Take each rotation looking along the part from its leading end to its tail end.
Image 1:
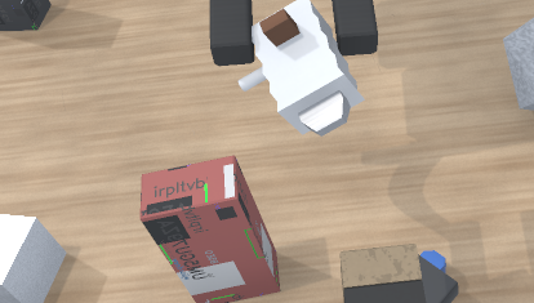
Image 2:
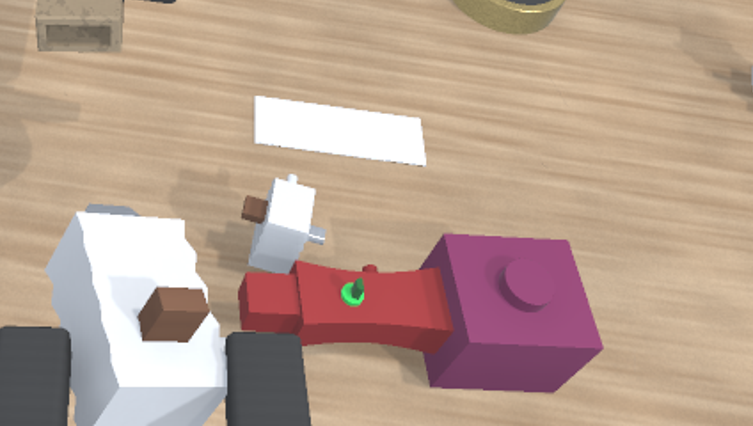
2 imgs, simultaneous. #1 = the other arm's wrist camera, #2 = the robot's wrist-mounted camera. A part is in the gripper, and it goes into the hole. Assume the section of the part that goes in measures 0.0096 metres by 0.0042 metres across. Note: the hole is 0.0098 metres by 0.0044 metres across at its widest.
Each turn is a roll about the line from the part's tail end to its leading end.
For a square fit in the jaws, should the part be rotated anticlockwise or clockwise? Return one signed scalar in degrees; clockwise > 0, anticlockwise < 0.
+23
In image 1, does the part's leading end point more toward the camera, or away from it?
Toward
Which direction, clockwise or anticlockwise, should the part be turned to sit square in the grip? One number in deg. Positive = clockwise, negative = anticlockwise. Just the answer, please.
+23
